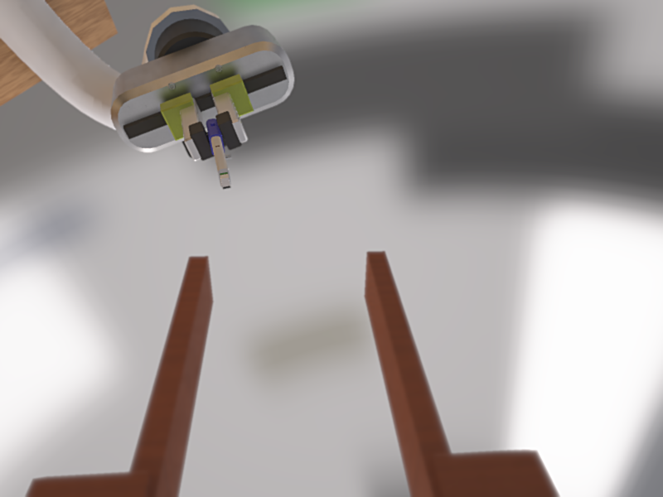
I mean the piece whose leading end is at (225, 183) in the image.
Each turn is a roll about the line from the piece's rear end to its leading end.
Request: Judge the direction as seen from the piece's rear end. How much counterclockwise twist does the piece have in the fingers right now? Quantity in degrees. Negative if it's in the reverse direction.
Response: 12
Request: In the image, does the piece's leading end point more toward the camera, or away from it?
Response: Toward
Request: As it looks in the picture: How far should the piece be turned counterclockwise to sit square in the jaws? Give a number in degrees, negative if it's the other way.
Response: 12
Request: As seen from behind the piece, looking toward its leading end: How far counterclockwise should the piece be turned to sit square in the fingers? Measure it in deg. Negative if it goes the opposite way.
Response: -12
